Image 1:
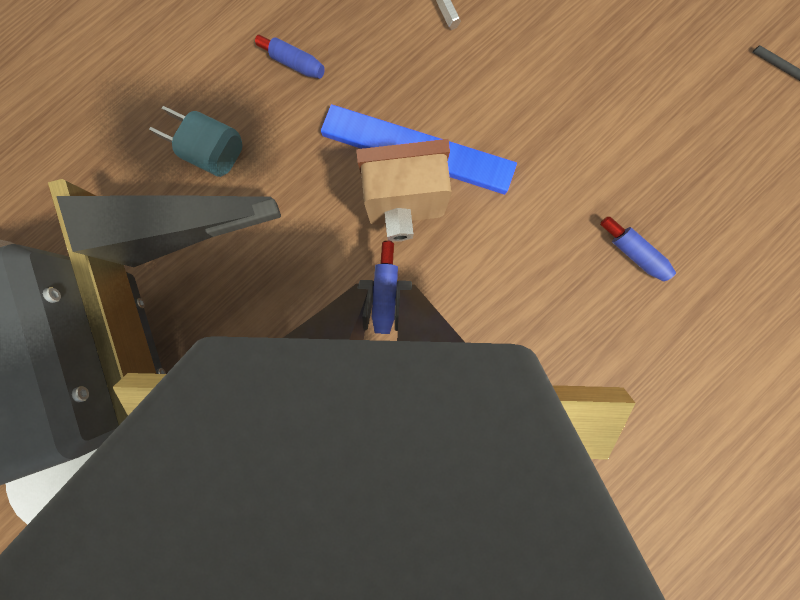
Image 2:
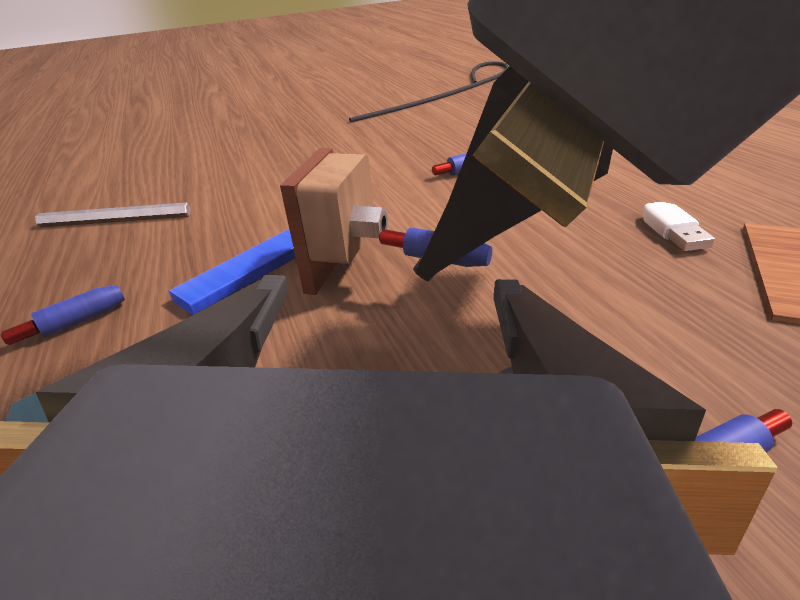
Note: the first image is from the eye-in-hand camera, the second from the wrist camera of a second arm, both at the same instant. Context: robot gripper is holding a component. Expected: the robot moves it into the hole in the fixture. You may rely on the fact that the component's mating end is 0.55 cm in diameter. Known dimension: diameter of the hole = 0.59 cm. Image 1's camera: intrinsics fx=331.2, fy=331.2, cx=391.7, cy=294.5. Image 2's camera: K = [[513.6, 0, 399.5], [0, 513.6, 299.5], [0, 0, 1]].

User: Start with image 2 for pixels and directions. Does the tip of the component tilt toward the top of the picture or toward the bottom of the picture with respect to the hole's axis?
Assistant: Up
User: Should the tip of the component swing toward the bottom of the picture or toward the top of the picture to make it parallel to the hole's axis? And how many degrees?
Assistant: Down, 5°
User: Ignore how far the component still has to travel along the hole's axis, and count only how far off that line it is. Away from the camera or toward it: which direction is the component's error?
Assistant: Toward the camera.
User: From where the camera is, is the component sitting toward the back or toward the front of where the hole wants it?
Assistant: front
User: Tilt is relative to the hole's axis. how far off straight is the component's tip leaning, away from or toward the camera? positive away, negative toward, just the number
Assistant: +8°
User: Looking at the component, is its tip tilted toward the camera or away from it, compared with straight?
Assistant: away
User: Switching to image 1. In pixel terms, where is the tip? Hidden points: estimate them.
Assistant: (388, 241)
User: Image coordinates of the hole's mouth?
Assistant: (400, 237)
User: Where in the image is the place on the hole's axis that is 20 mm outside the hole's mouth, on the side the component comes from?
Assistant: (405, 283)
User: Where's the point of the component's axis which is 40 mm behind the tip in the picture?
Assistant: (382, 332)
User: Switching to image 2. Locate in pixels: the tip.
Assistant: (381, 236)
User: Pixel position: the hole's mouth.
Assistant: (383, 223)
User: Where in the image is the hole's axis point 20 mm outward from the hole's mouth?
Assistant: (437, 227)
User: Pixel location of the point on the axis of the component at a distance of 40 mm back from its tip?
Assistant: (488, 255)
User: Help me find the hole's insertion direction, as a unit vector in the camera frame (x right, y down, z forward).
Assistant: [-0.96, -0.10, 0.25]
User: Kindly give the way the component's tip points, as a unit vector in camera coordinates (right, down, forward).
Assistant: [-0.91, -0.21, 0.37]
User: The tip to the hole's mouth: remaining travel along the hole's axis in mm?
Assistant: 0 mm
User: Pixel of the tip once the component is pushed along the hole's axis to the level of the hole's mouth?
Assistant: (379, 236)
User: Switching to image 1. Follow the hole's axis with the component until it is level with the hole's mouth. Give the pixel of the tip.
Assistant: (388, 240)
